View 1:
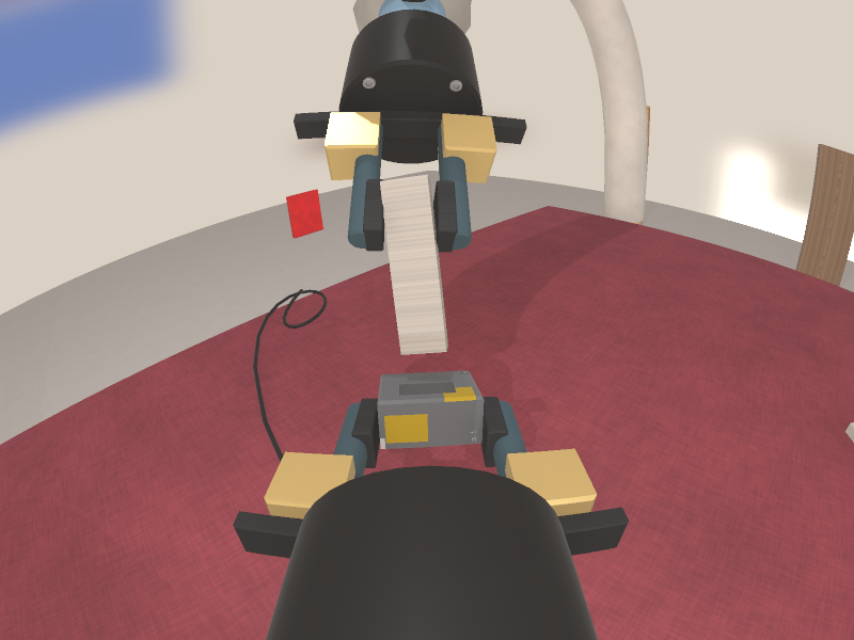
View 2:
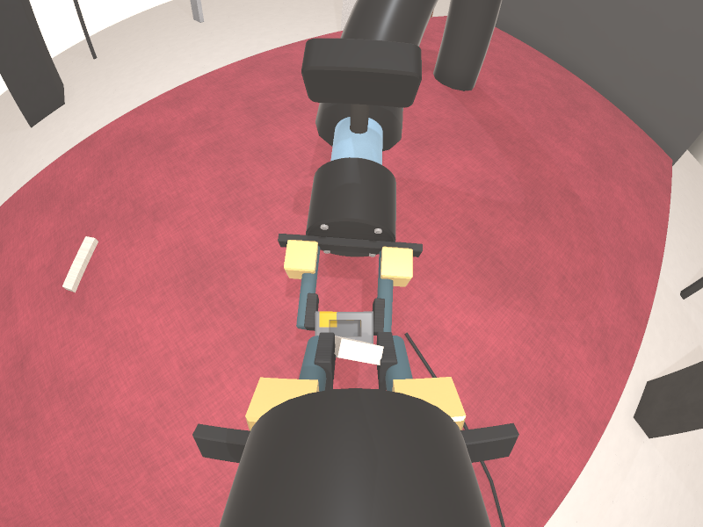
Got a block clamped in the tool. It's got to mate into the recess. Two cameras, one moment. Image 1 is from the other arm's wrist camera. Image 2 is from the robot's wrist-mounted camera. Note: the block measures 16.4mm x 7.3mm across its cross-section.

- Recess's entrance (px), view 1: (427, 388)
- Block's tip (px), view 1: (425, 350)
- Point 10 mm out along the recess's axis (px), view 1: (426, 361)
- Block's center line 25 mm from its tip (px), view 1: (417, 282)
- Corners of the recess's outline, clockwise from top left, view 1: (399, 384), (452, 381), (456, 392), (399, 395)
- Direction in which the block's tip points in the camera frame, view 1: [0.11, 0.97, 0.21]
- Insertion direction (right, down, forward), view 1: [0.02, 0.98, 0.21]
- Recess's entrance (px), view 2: (345, 328)
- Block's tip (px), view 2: (345, 344)
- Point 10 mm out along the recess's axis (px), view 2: (345, 328)
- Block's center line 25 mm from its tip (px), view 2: (350, 346)
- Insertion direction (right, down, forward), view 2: [-0.03, 0.20, 0.98]
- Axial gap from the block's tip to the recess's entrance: 11.2 mm
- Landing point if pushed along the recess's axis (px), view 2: (344, 343)
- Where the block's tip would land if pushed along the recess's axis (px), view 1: (425, 379)
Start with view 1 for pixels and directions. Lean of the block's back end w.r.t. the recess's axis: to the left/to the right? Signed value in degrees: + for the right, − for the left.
-5
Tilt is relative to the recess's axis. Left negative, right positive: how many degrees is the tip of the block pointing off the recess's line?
5°
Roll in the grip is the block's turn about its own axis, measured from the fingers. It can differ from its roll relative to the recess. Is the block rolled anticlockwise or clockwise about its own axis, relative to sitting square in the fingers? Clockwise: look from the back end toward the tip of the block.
Clockwise
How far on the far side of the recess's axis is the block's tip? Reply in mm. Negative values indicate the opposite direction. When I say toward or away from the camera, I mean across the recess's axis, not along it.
9.1
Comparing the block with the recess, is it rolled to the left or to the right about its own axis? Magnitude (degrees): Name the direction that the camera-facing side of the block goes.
12° left
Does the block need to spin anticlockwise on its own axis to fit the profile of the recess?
Yes
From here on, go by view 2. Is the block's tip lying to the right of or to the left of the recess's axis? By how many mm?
0.2 mm left
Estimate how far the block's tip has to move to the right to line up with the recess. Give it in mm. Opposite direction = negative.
0.2
